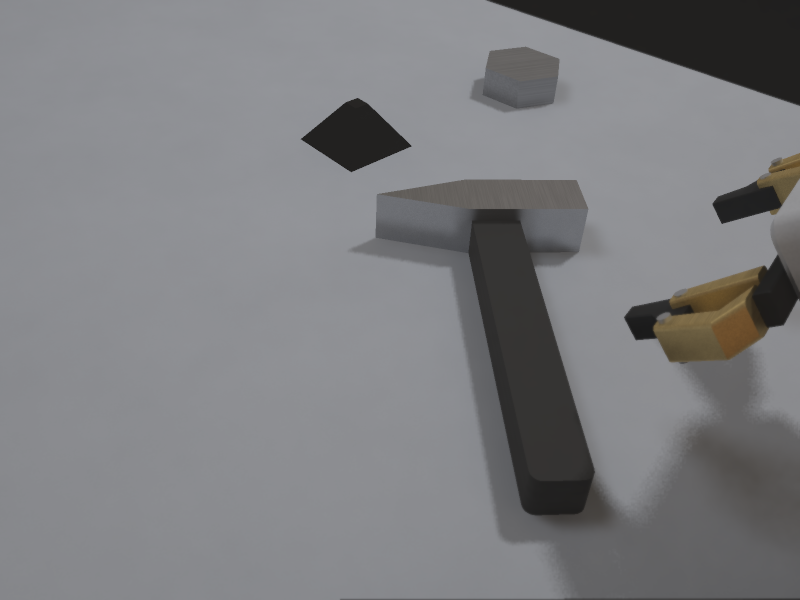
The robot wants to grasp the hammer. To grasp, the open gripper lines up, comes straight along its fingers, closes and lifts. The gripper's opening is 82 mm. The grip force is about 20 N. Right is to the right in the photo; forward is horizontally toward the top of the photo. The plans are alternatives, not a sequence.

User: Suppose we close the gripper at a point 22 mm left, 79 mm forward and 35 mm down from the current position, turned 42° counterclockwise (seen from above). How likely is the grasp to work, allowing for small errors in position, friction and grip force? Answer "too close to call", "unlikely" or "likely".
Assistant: too close to call

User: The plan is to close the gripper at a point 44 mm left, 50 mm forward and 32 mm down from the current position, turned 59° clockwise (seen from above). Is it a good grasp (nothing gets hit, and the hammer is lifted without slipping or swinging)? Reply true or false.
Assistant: false
